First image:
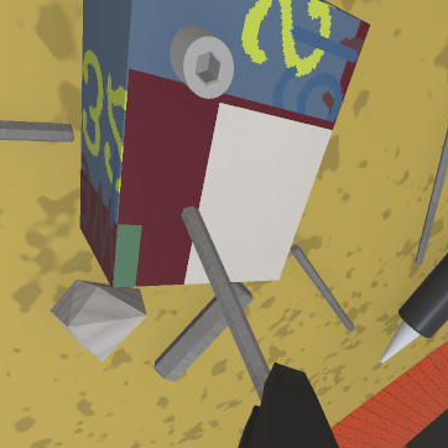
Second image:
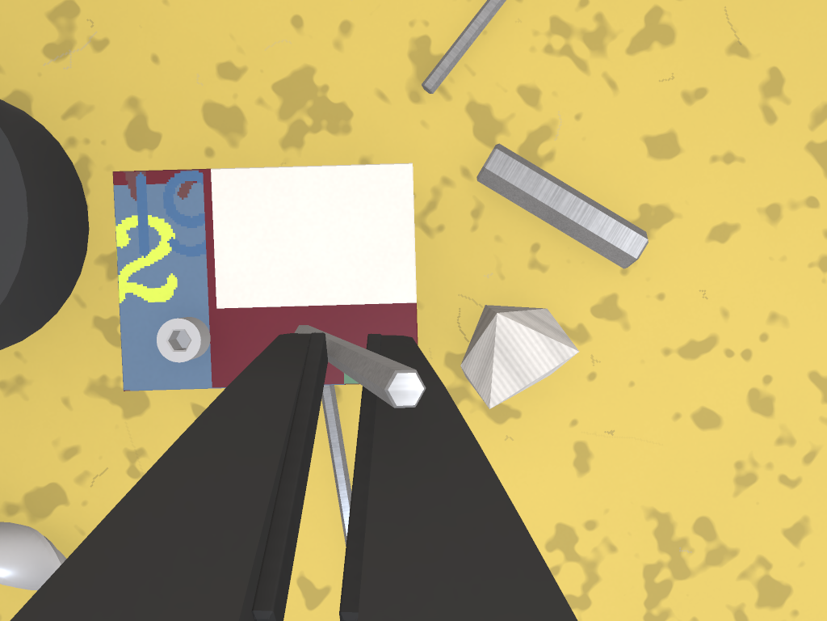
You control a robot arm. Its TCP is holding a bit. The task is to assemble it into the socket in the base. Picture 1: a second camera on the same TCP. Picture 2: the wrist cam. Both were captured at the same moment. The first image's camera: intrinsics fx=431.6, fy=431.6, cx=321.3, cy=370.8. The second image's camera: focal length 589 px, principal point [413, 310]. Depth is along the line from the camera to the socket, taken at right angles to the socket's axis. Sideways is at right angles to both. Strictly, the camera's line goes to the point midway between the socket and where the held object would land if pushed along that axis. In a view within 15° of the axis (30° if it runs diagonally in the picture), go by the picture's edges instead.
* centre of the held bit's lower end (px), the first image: [189, 211]
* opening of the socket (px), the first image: [209, 68]
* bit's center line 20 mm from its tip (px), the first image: [233, 311]
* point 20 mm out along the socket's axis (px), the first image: [283, 132]
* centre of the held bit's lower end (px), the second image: [303, 333]
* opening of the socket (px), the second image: [178, 340]
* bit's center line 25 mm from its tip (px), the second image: [327, 346]
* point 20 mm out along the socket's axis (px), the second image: [119, 354]
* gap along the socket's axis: 0.5 mm
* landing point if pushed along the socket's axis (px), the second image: [304, 332]
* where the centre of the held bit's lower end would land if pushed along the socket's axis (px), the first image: [188, 210]

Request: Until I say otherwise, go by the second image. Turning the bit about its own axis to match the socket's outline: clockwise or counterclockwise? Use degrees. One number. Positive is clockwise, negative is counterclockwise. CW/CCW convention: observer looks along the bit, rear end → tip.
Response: -3

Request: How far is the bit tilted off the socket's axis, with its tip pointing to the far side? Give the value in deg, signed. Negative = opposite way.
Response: 17

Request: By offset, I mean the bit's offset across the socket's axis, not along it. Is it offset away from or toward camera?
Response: Toward

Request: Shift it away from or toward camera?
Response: Away
